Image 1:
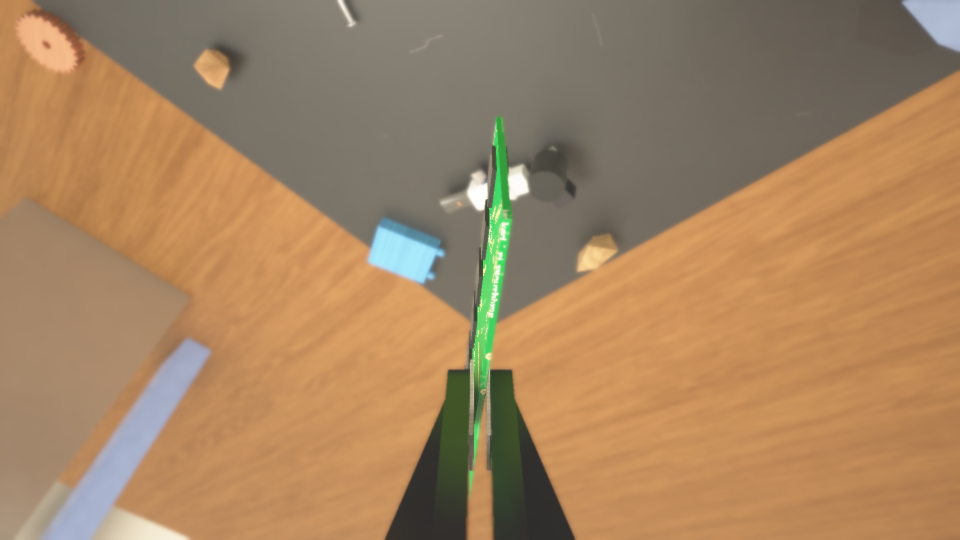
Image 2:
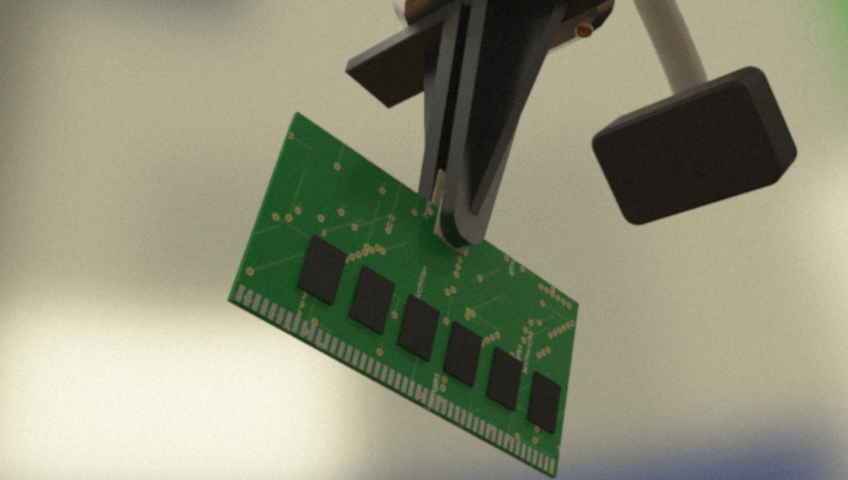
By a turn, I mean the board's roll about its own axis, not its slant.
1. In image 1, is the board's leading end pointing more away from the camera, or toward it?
away
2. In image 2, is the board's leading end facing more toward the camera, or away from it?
toward
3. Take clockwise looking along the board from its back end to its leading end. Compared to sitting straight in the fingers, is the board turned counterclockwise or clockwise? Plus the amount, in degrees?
6° clockwise
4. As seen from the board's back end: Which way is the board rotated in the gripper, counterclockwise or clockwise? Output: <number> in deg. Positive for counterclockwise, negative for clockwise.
-6
